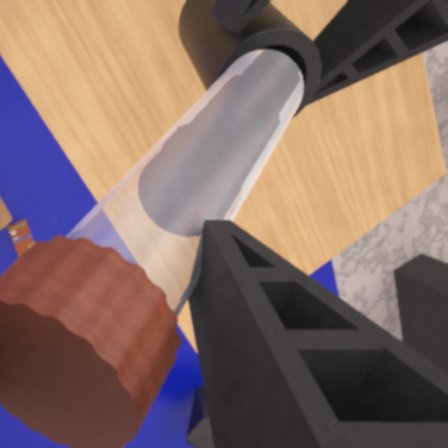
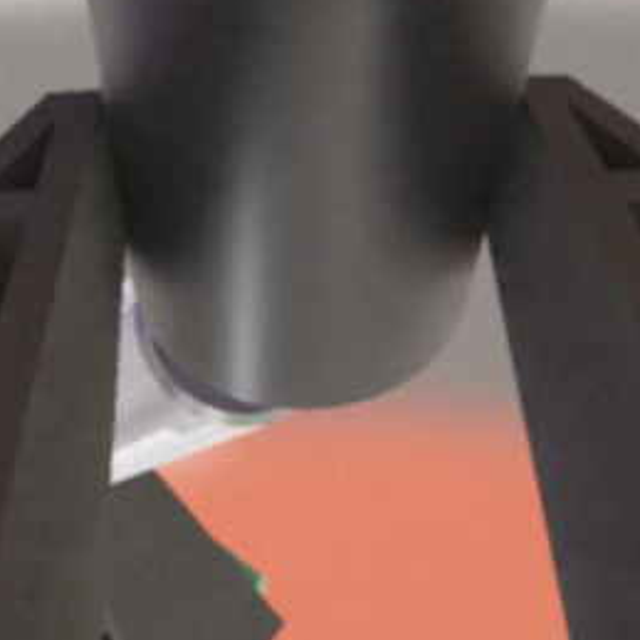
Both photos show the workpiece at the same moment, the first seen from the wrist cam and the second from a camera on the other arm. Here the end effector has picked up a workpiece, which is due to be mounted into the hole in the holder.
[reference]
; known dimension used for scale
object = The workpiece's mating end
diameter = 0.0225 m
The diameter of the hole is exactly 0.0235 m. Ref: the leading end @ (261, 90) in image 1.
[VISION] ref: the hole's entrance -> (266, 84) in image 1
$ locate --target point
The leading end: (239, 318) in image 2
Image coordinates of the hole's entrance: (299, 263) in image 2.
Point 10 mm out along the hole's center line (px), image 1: (276, 97)
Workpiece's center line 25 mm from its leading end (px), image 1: (237, 122)
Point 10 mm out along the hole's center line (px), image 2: (296, 322)
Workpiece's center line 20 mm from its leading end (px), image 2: (176, 358)
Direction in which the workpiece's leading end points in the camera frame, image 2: [0.40, -0.32, -0.86]
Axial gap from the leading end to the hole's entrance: 11 mm
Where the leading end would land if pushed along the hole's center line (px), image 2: (237, 253)
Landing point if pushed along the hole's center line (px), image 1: (251, 75)

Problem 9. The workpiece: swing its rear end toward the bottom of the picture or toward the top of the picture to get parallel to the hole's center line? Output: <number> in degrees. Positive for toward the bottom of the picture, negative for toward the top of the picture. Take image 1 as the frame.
+1

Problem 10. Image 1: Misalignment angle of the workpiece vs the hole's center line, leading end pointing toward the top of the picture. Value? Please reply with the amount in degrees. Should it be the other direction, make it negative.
-1

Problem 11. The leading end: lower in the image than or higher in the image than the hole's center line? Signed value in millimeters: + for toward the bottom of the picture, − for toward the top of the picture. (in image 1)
-3

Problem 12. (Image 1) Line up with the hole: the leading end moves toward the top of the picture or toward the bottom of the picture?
Down

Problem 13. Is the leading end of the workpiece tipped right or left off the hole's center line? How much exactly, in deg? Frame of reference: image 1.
30° right

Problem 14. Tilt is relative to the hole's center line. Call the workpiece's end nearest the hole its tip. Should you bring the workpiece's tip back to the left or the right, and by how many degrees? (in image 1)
The left, 30°

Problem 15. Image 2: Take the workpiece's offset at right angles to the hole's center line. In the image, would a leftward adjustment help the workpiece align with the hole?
No

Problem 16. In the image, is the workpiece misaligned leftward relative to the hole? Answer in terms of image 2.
Yes

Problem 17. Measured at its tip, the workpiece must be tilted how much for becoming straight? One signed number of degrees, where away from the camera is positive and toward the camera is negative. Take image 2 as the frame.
+19°

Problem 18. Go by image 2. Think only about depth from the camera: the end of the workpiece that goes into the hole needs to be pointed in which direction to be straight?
Away from the camera
